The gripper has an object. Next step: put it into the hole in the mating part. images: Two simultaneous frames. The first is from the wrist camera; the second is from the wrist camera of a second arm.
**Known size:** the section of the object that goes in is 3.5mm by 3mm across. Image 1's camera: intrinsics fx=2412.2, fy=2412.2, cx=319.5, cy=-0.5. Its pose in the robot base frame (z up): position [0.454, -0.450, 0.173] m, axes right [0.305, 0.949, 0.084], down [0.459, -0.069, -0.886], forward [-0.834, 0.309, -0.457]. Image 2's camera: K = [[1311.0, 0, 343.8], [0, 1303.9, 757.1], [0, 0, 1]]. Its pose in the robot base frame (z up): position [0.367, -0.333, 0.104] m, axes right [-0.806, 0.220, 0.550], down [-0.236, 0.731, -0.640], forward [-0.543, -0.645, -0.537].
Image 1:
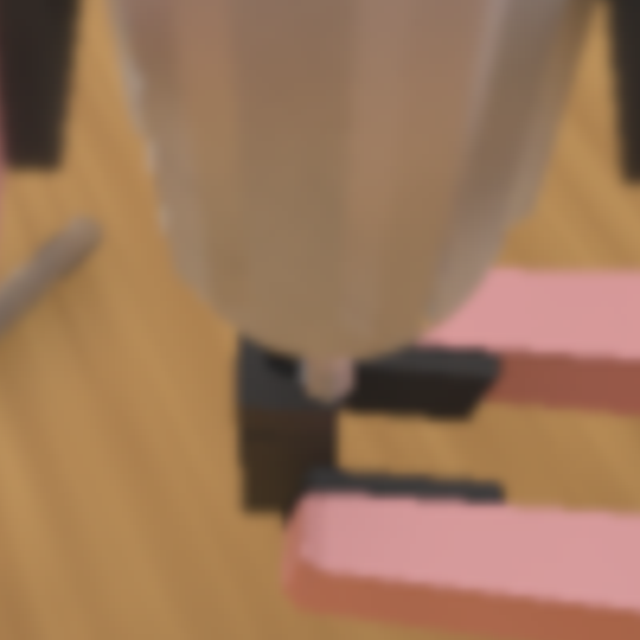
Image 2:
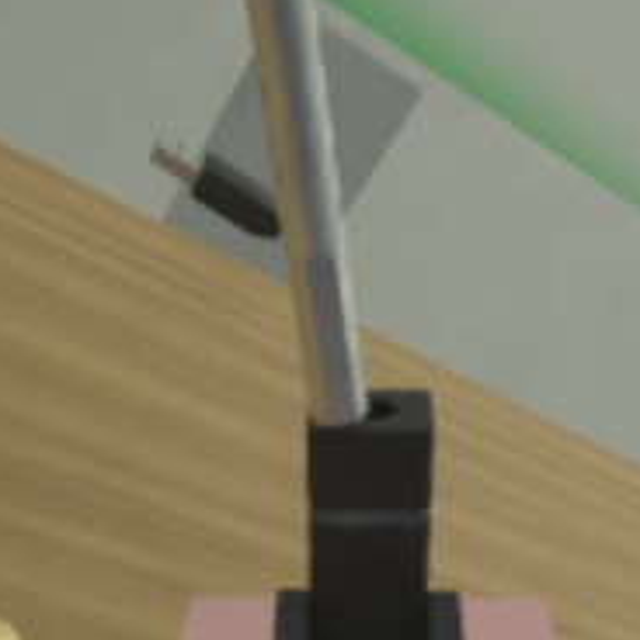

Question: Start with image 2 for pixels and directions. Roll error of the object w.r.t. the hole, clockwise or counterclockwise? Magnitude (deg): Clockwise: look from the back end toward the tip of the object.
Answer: Hard to tell from this view: somewhere between 5° counterclockwise and 34° counterclockwise. A closer look or another angle would help.
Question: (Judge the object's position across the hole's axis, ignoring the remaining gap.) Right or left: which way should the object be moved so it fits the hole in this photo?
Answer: right
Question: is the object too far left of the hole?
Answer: yes
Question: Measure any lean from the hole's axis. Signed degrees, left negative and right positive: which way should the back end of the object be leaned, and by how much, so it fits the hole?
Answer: +8°
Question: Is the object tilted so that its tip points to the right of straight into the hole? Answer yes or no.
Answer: yes
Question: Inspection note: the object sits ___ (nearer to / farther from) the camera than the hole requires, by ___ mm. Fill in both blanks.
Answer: Nearer to, 2.7 mm
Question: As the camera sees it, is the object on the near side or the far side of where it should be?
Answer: the near side
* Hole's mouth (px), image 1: (288, 354)
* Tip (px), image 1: (327, 378)
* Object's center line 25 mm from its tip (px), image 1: (331, 285)
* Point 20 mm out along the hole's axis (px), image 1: (287, 237)
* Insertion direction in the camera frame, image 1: [-0.01, 0.49, 0.87]
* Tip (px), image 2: (340, 418)
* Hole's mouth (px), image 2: (370, 409)
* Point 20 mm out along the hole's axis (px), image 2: (374, 53)
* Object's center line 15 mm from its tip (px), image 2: (302, 157)
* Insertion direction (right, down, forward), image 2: [0.00, 0.82, 0.57]
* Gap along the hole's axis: 0.4 mm
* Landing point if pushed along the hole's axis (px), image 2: (340, 424)
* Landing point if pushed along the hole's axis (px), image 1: (327, 380)
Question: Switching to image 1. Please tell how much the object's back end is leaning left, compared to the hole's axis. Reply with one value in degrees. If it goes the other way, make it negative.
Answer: 0
